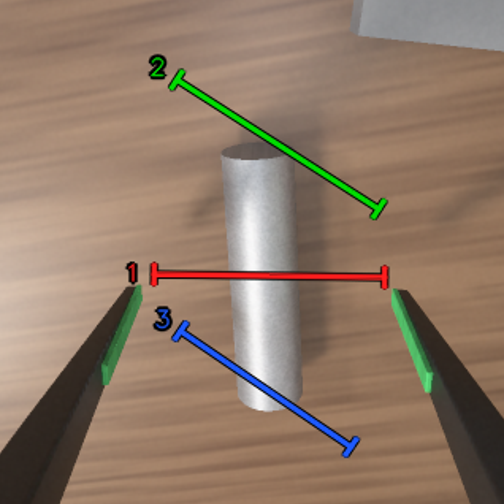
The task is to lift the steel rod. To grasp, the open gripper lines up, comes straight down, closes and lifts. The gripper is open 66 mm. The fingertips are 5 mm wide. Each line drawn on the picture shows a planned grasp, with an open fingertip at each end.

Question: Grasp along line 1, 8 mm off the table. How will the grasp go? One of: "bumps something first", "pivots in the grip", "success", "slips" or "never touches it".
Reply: success
